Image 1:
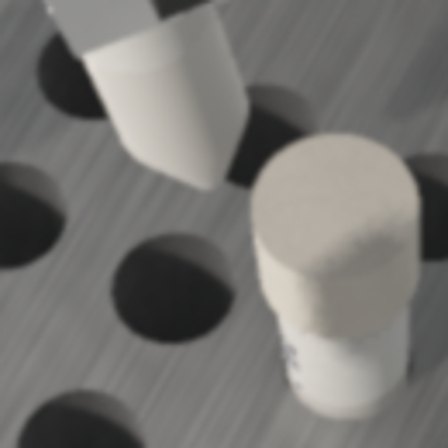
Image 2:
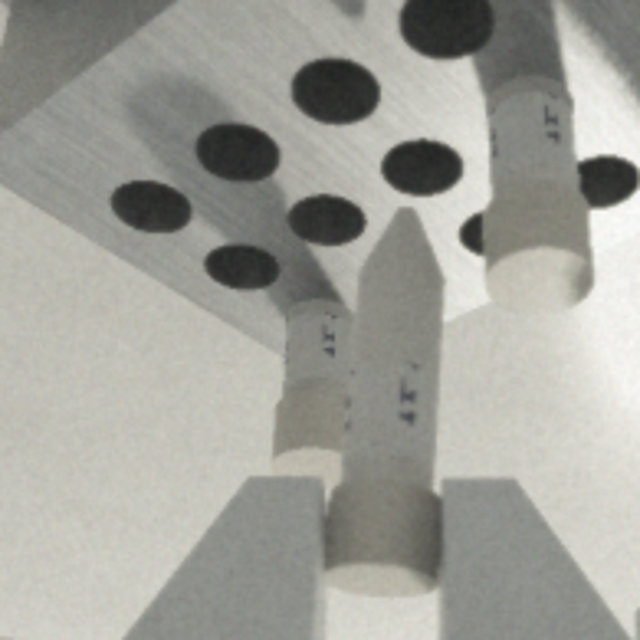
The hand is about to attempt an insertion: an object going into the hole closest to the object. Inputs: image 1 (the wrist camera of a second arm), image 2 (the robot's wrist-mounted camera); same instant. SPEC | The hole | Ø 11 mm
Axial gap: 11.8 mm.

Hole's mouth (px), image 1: [174, 288]
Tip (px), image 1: [208, 176]
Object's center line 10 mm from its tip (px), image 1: [181, 109]
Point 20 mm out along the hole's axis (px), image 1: [145, 166]
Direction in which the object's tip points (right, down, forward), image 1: [0.14, 0.37, 0.92]
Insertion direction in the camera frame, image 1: [0.02, 0.36, 0.93]
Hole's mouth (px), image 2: [422, 168]
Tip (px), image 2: [407, 212]
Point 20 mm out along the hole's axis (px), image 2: [422, 294]
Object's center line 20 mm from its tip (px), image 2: [396, 359]
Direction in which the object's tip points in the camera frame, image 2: [0.05, -0.93, 0.36]
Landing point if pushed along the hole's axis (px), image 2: [407, 139]
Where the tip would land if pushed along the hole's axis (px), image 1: [221, 246]
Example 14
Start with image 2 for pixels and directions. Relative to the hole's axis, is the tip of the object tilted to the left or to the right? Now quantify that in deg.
3 degrees right
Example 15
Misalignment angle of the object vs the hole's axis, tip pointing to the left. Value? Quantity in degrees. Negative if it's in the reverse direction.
-3
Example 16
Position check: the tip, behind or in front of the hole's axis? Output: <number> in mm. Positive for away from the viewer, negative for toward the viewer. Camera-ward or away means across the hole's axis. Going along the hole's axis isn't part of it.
-5
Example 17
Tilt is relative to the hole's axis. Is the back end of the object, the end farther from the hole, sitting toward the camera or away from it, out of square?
Away from it
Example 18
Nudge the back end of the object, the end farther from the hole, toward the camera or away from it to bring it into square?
Toward the camera
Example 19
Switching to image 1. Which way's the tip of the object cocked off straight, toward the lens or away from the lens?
Toward
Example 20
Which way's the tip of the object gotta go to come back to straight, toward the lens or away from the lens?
Away
